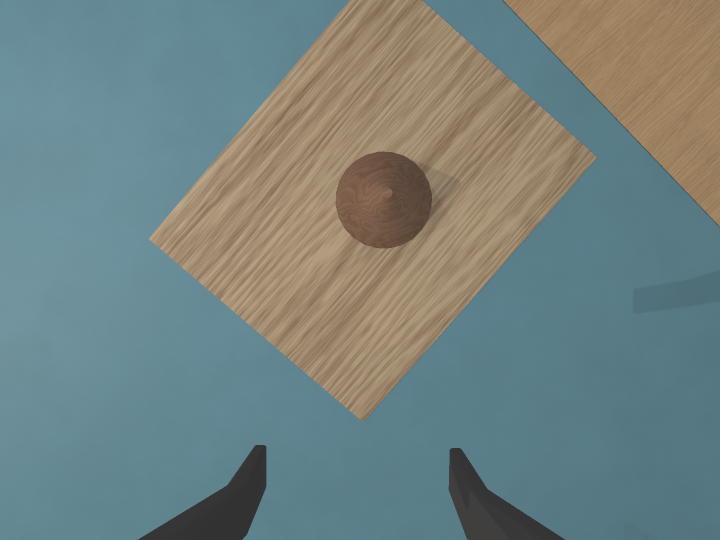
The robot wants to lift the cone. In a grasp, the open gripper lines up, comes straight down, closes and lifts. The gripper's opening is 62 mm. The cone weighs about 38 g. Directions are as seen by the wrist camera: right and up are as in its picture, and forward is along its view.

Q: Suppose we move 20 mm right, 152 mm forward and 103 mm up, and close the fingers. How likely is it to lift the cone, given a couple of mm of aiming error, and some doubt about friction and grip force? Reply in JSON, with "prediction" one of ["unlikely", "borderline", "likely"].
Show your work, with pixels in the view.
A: Open fingertips: (342, 216) and (434, 217)
Their height above the table: 26 mm
Way in: clear.
The fingers overlap it by 14 mm from their tips.
They meet a corner or a slope.
That's too steep for friction to hold.
Answer: {"prediction": "unlikely"}
